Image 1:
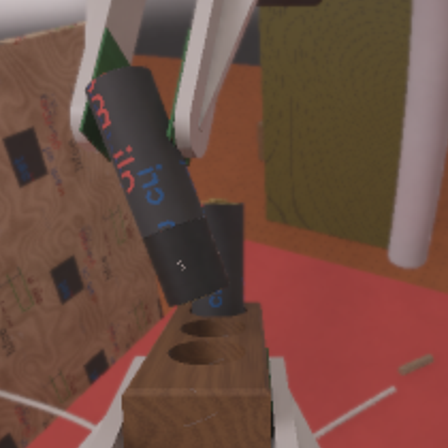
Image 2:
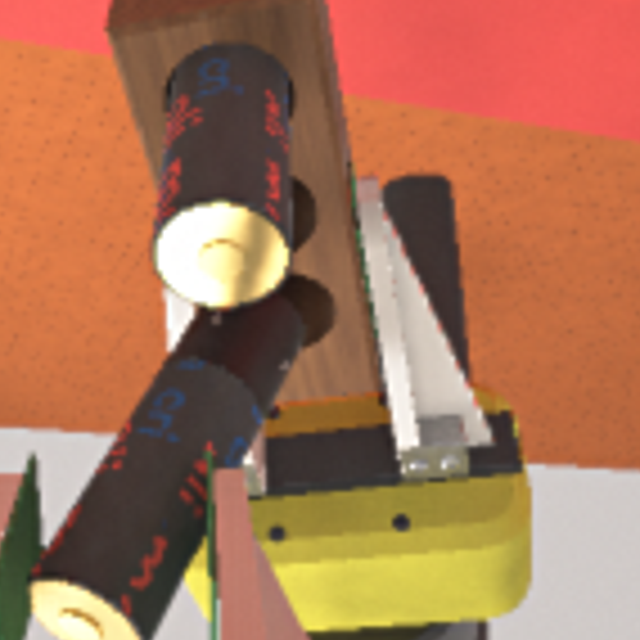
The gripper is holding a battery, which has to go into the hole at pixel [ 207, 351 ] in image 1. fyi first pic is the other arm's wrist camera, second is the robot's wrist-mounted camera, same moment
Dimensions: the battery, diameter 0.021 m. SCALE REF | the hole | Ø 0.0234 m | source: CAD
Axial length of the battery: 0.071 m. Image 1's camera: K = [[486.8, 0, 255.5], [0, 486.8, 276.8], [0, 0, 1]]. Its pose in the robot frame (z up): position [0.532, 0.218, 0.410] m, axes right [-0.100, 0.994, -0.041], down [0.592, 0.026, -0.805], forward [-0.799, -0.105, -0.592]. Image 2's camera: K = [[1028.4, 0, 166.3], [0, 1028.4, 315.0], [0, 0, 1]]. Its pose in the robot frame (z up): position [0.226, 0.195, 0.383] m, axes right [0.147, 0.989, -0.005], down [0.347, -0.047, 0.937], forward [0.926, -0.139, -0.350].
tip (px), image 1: (199, 295)
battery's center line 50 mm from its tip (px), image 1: (142, 144)
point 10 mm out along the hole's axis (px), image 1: (207, 319)
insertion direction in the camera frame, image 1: [-0.01, 0.99, 0.17]
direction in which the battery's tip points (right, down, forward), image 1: [0.34, 0.93, 0.10]
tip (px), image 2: (253, 321)
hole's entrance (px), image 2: (281, 313)
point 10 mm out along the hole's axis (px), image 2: (281, 347)
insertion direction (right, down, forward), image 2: [0.07, -0.68, 0.73]
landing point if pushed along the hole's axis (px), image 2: (254, 272)
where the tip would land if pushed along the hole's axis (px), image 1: (200, 339)
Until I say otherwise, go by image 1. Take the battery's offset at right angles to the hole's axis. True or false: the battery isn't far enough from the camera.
False
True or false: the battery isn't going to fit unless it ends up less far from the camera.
True
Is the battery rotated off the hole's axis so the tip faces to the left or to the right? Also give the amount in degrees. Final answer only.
right, 20°
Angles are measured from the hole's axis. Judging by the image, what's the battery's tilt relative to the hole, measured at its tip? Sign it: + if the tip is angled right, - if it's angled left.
20°
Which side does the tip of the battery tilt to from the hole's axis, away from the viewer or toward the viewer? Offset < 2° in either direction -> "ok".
toward
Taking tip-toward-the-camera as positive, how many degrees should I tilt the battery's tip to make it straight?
-6 degrees
